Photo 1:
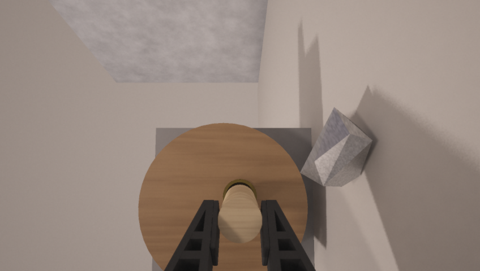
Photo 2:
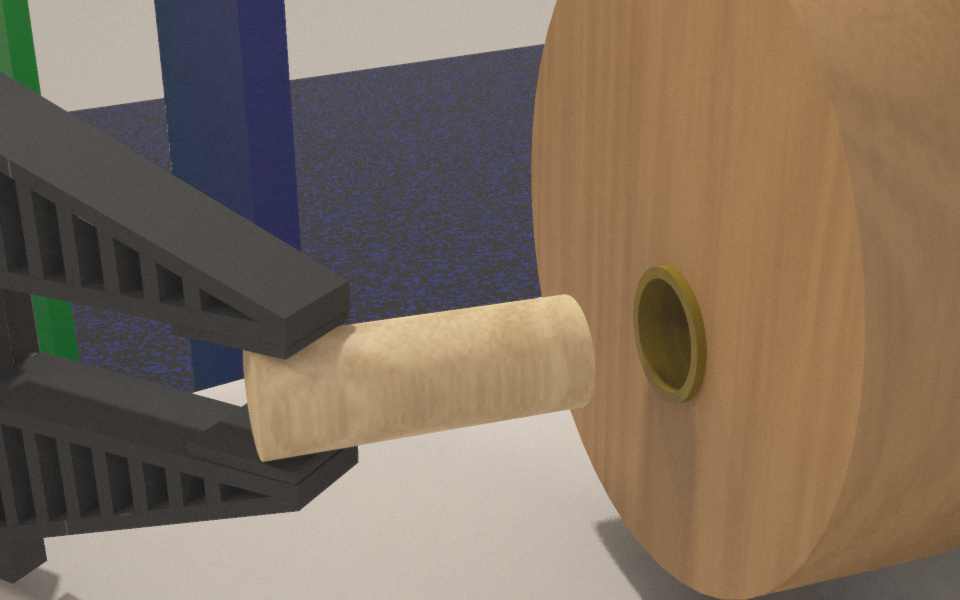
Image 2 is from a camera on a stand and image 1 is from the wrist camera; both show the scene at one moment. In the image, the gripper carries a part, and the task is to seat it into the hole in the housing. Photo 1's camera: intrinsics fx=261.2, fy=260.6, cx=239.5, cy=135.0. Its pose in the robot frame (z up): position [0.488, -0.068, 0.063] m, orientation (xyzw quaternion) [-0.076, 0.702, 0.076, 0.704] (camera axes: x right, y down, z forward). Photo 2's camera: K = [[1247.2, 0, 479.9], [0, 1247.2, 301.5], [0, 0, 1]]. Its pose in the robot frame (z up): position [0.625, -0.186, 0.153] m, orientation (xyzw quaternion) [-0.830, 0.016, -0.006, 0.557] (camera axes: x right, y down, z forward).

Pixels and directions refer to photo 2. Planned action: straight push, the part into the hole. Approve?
Yes. It's lined up and straight, so push it straight in.
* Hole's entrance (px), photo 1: (239, 196)
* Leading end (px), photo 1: (239, 199)
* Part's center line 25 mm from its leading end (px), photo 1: (239, 207)
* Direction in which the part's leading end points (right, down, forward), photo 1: [0.00, 0.08, 1.00]
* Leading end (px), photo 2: (572, 350)
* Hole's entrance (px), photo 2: (663, 335)
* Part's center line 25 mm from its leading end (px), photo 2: (434, 372)
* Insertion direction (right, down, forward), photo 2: [0.94, -0.13, 0.30]
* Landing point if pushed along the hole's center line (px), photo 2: (664, 336)
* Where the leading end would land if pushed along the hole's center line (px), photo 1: (240, 196)

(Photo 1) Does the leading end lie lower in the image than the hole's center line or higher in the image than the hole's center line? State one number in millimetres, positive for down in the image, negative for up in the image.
-0.3
